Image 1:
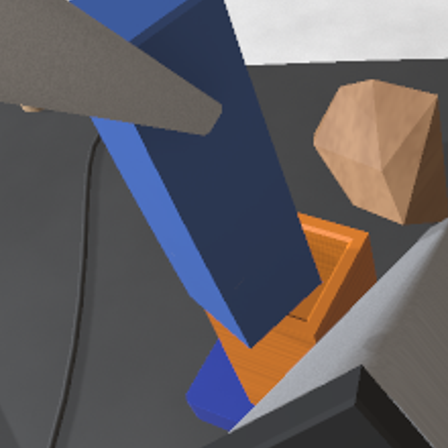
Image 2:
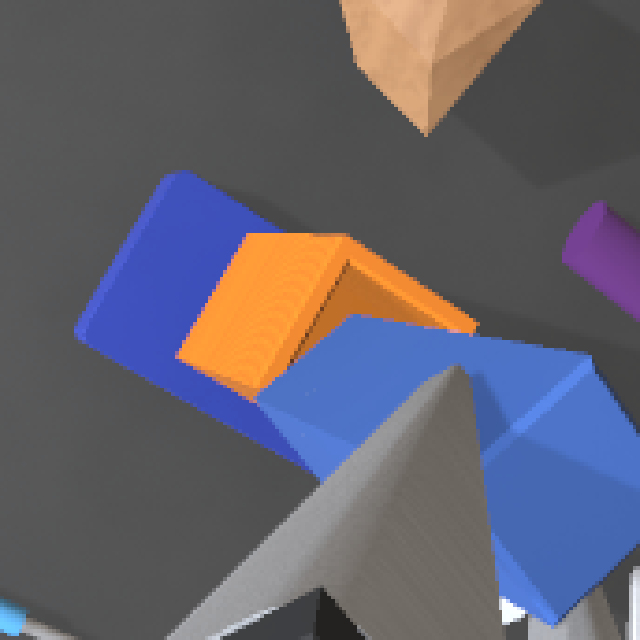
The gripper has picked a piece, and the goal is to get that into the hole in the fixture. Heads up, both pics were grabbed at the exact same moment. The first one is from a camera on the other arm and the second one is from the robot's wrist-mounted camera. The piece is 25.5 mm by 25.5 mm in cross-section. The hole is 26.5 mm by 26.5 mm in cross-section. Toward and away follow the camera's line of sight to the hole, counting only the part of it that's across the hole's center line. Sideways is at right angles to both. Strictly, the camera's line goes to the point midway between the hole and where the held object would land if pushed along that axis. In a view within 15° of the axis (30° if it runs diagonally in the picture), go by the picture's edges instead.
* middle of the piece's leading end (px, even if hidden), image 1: (256, 292)
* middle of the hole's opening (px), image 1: (284, 264)
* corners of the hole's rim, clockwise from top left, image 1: (264, 215), (348, 240), (306, 318), (219, 288)
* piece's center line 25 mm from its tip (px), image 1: (228, 234)
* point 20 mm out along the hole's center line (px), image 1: (269, 218)
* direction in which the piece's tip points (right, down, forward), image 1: [0.11, 0.60, 0.79]
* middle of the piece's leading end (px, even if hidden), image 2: (340, 404)
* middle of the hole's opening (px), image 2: (371, 354)
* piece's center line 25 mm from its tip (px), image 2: (384, 421)
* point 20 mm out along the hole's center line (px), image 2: (413, 364)
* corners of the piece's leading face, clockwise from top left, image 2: (259, 397), (349, 321), (417, 410), (330, 486)
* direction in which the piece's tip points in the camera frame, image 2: [-0.36, -0.12, 0.92]
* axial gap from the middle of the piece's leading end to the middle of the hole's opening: 3 mm
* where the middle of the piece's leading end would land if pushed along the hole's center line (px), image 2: (335, 402)
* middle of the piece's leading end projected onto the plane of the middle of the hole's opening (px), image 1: (258, 297)
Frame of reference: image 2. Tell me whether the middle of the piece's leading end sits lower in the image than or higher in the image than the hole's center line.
lower
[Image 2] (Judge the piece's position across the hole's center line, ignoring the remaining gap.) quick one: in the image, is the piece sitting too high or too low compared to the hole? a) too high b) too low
b
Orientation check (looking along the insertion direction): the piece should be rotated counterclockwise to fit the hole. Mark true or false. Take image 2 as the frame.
True
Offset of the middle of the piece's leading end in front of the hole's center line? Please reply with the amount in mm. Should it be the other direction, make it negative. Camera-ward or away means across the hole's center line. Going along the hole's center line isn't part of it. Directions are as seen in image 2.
5
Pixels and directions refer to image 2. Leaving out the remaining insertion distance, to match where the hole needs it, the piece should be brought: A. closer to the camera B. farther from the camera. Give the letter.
B
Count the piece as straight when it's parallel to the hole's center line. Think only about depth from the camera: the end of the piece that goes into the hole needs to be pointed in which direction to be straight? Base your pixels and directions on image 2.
Toward the camera
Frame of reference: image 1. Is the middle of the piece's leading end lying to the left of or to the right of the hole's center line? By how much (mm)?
9 mm left
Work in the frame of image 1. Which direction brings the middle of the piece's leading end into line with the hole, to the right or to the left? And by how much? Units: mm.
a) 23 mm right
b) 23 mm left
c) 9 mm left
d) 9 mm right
d
